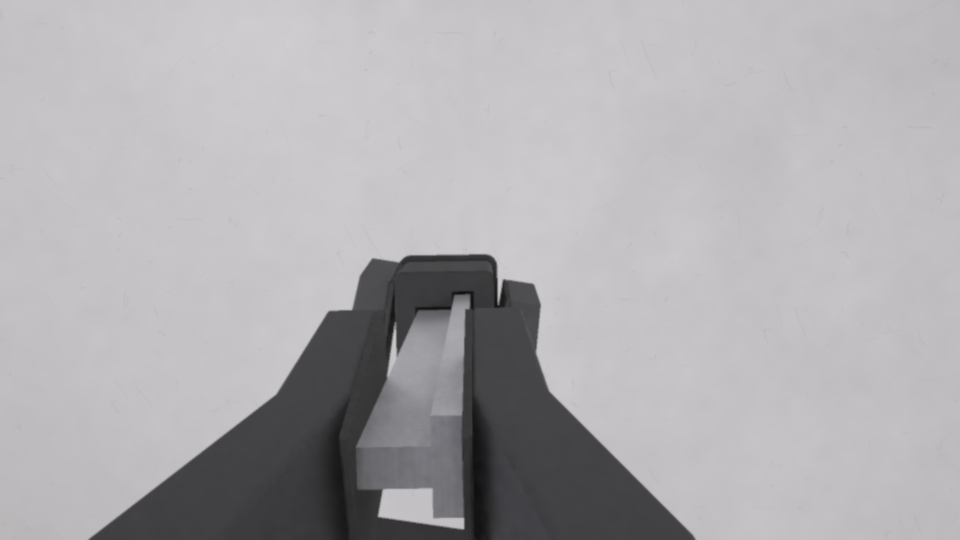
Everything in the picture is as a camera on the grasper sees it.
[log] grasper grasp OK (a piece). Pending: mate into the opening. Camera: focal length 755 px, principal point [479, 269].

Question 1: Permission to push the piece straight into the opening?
Yes. It's lined up and straight, so slide it straight in.
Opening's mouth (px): [444, 320]
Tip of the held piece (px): [444, 320]
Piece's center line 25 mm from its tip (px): [439, 343]
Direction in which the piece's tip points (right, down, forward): [0.00, -0.11, 0.99]
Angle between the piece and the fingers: 15 deg
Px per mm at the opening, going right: 4.3
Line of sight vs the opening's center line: 11 deg
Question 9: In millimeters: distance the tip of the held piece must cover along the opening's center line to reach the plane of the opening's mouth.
Unclear when looking along the axis: about 0 to 8 mm. A look from the side would help.
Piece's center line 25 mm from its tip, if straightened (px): [439, 343]
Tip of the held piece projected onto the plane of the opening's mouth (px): [444, 320]
